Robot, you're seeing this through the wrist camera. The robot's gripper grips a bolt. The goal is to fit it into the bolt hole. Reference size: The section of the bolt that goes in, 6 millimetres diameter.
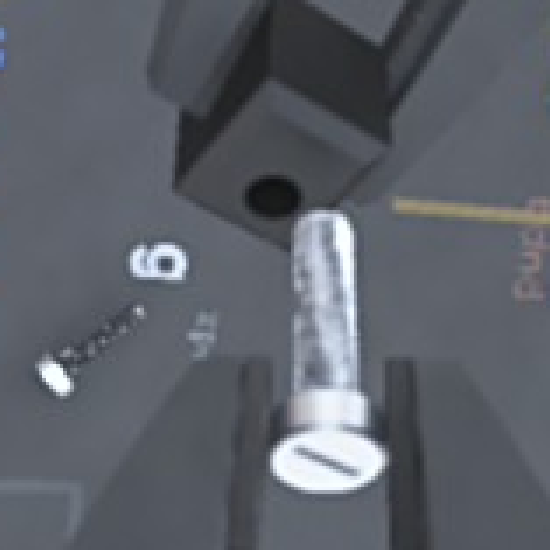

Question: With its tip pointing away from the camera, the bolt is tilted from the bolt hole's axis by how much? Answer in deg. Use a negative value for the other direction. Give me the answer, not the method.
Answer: -5

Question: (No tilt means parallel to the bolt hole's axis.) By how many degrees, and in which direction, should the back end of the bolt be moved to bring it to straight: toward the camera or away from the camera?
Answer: 5°, toward the camera

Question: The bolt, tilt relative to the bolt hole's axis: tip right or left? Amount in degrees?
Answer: 0°

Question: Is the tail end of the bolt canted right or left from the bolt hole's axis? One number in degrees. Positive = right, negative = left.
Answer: 0

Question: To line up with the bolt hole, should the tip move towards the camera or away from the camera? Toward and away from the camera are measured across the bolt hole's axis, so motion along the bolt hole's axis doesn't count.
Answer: Away

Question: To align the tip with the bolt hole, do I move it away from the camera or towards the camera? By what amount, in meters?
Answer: Away, 0.0025 m

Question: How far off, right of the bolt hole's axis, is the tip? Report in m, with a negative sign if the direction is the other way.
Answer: 0.0054
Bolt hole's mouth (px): (273, 197)
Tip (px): (323, 229)
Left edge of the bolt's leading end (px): (296, 229)
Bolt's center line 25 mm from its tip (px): (326, 424)
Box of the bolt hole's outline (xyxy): [243, 175, 303, 219]
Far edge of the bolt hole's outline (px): (273, 219)
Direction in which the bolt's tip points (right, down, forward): [-0.01, -0.82, 0.58]
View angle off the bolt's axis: 48°
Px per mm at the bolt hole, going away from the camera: 6.9
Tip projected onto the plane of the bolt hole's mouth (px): (323, 181)
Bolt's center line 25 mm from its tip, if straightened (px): (325, 410)
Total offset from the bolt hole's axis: 0.0060 m
